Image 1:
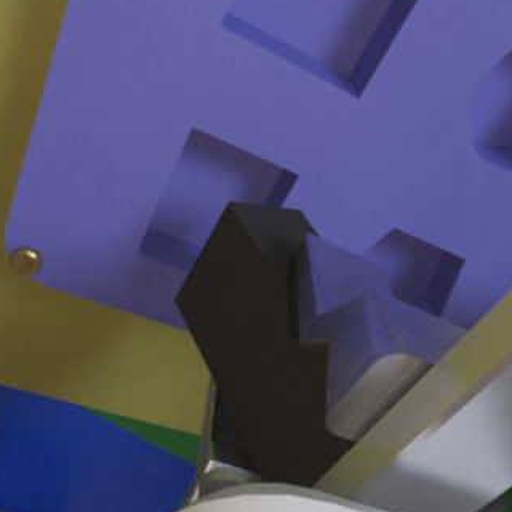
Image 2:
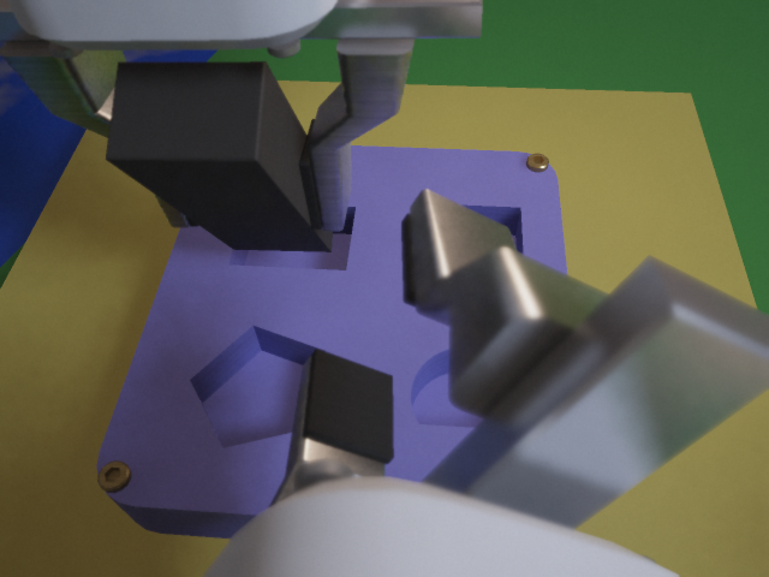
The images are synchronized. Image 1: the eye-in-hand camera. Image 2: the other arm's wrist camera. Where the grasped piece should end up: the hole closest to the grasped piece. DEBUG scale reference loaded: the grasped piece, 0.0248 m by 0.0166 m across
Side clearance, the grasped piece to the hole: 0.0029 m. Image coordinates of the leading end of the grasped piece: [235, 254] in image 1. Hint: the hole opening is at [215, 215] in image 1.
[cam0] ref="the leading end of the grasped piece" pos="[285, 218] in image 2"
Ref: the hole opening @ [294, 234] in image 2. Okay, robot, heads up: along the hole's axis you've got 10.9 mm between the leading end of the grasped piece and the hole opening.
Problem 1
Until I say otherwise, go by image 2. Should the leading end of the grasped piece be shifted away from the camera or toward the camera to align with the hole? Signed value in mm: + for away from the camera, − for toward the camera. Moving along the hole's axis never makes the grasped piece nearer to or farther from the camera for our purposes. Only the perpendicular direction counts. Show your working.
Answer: Image 2: leading end at [285, 218], hole at [294, 234]
Image 1: leading end at [235, 254], hole at [215, 215]
Let g be the gap along the axis, d the offset away from image 2's camera, and s the offset to the right in image 2
s ≈ -1.4 mm
In image 2 it looks 4.4 mm out along the axis: 0.68 g + 0.74 d = 4.4
In image 1 it looks 4.0 mm across the axis (right is positive): -1.0 d + 0.08 s = 4.0
Solving: g = 10.9 mm, d = -4.1 mm
So: 4.1

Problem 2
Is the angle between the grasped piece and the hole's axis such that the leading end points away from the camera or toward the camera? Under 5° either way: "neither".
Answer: away

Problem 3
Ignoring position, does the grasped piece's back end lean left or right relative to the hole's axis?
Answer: left
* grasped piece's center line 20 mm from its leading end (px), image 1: [283, 334]
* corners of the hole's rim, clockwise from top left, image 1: [192, 126], [299, 175], [233, 288], [136, 253]
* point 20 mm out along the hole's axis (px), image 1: [214, 274]
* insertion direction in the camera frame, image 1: [-0.08, -0.64, 0.76]
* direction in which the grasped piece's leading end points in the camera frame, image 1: [-0.46, -0.74, 0.49]
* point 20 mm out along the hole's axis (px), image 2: [283, 179]
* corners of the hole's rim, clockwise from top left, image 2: [246, 202], [355, 206], [346, 270], [228, 264]
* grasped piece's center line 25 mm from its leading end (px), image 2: [255, 186]
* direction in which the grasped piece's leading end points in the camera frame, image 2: [0.10, 0.18, 0.98]
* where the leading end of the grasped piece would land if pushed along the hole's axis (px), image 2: [291, 247]
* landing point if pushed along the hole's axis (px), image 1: [234, 223]

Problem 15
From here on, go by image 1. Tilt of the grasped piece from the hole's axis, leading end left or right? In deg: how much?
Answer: left, 23°

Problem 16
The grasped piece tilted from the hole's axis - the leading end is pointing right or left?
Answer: left
